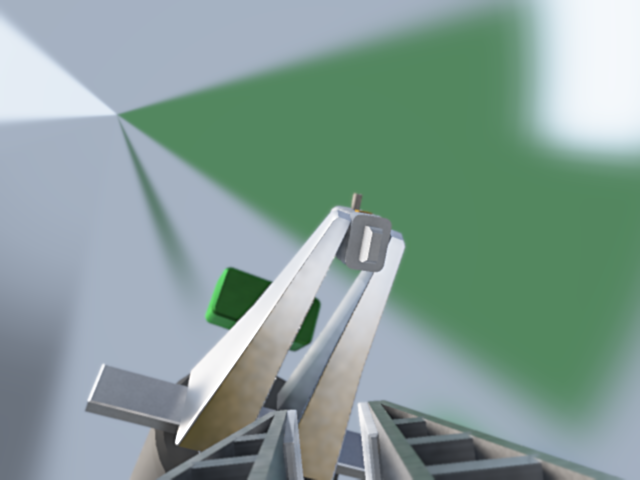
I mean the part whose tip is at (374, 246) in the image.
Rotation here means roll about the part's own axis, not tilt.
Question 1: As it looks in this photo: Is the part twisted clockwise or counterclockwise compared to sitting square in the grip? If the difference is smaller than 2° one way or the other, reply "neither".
Counterclockwise

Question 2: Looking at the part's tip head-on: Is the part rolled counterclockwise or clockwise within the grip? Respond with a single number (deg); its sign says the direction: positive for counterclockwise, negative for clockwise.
+10.7
